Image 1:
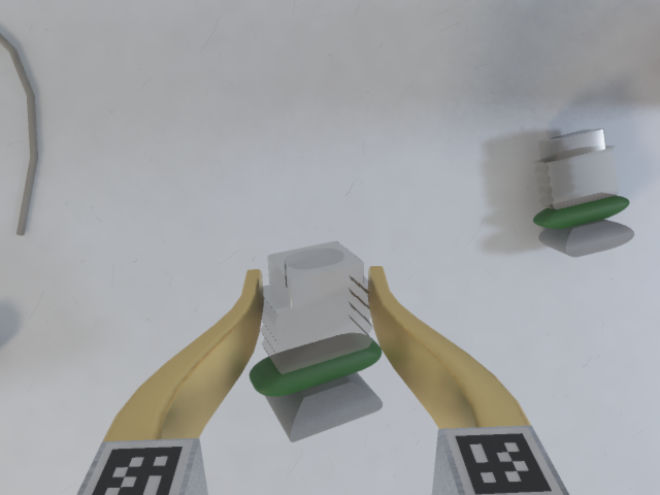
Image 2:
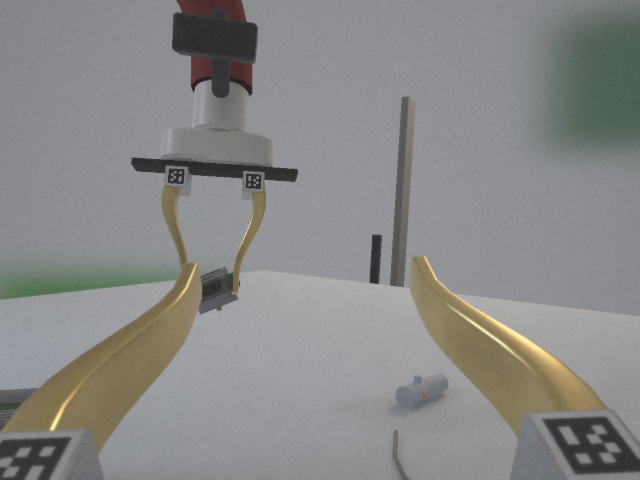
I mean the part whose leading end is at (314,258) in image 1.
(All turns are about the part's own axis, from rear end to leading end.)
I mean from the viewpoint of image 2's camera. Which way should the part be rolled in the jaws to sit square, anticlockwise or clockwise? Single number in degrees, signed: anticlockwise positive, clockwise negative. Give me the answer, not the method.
-24
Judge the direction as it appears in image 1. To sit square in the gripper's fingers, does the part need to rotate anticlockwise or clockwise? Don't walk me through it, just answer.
Clockwise
